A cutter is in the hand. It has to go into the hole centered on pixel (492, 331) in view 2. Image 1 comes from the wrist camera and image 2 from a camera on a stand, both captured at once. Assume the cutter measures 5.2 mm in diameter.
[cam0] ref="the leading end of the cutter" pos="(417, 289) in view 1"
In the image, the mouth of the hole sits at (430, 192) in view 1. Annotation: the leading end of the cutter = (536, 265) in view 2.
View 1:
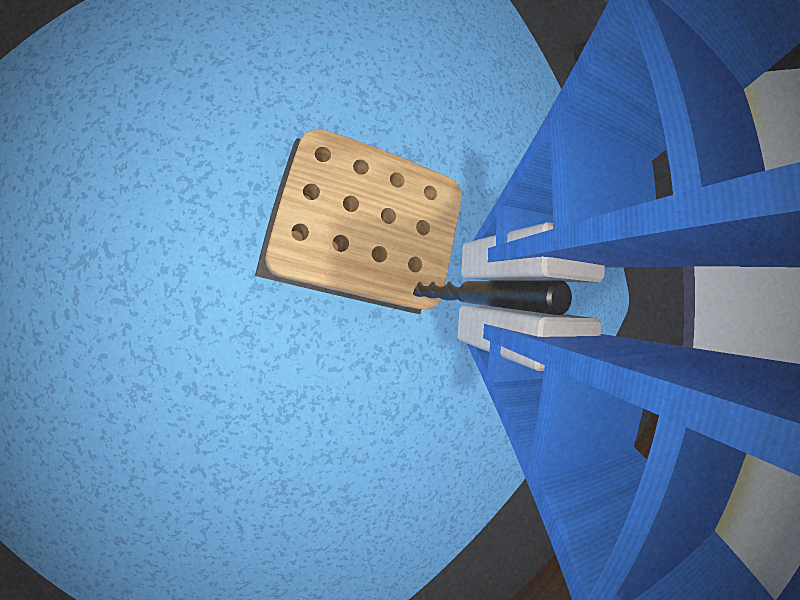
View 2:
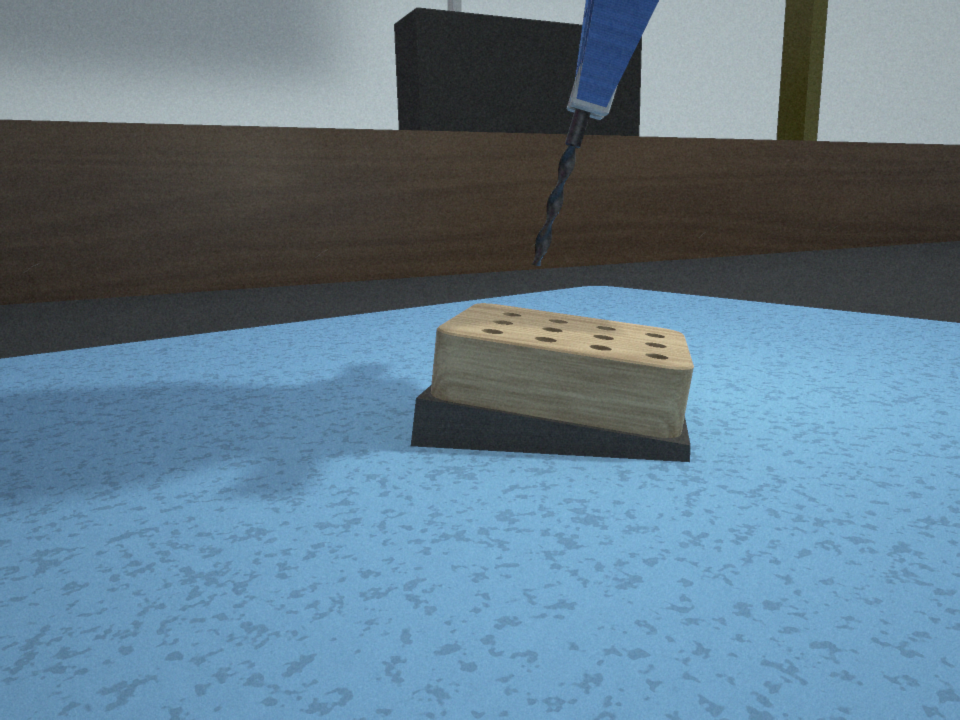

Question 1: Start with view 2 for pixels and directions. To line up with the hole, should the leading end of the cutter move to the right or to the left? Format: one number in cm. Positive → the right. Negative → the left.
-1.10

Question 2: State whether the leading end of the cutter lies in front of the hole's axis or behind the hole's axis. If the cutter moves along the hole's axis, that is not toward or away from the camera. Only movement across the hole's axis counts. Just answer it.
behind

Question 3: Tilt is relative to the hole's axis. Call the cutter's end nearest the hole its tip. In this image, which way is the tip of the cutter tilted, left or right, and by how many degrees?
Left, 10 degrees

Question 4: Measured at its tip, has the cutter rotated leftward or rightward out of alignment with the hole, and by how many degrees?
Leftward, 10°
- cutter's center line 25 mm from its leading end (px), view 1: (444, 290)
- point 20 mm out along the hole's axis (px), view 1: (457, 180)
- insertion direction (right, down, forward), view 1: [-0.39, -0.04, 0.92]
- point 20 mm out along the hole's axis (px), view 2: (500, 262)
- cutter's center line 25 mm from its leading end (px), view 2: (558, 191)
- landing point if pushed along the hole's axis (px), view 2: (530, 311)
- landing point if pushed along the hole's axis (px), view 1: (399, 288)
